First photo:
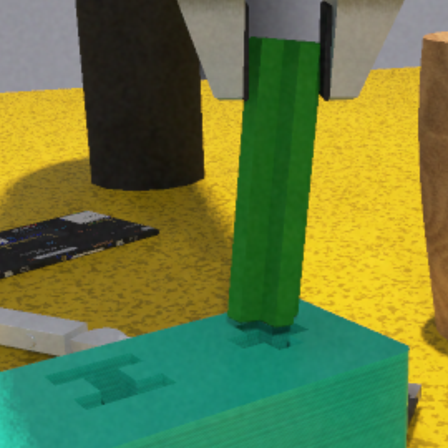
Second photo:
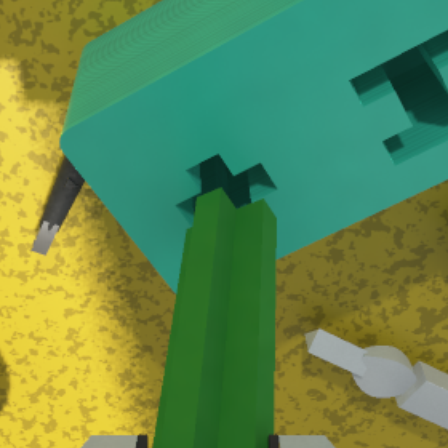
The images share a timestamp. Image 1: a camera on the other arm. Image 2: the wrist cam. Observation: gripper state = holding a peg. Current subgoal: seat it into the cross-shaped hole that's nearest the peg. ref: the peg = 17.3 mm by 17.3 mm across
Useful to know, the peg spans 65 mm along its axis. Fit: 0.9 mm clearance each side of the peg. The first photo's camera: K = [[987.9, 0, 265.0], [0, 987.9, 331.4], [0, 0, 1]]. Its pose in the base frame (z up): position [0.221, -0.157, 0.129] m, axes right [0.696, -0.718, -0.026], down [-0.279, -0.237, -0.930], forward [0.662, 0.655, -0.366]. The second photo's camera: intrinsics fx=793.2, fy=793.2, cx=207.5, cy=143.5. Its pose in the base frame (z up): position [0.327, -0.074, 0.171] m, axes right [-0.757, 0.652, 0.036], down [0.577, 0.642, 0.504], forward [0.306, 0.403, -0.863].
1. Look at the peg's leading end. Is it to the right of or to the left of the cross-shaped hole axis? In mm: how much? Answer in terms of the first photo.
1.1 mm left
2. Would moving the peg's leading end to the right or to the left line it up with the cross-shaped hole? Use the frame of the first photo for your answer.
right
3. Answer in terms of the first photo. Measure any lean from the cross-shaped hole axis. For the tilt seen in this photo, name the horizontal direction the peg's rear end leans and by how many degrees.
Right, 6°
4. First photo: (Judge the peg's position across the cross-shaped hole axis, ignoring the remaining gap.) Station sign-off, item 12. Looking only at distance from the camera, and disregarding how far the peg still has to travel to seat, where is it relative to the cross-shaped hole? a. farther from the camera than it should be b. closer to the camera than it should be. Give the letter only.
a
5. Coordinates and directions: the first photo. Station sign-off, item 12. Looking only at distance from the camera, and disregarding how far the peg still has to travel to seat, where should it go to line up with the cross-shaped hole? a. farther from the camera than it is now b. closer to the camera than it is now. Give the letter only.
b
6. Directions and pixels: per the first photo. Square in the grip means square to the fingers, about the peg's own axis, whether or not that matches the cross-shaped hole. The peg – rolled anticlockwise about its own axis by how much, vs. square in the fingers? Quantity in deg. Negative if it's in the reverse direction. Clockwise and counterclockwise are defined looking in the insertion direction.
30
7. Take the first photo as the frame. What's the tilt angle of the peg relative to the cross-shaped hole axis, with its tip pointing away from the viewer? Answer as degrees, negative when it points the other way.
-5
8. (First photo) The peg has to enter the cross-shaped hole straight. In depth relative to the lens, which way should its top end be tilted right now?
Toward the lens
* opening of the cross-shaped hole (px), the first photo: (268, 334)
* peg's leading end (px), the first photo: (262, 317)
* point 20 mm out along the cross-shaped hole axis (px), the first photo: (265, 254)
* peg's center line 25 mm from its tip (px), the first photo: (271, 216)
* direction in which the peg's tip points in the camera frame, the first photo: [-0.08, 0.95, 0.29]
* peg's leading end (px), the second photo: (231, 221)
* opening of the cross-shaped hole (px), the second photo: (226, 197)
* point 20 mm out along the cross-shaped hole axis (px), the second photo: (232, 261)
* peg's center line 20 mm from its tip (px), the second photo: (225, 294)
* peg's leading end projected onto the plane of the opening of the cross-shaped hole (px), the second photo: (230, 213)
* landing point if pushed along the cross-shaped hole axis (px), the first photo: (263, 329)
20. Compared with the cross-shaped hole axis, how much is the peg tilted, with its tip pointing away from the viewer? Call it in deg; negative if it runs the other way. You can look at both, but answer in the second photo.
-3
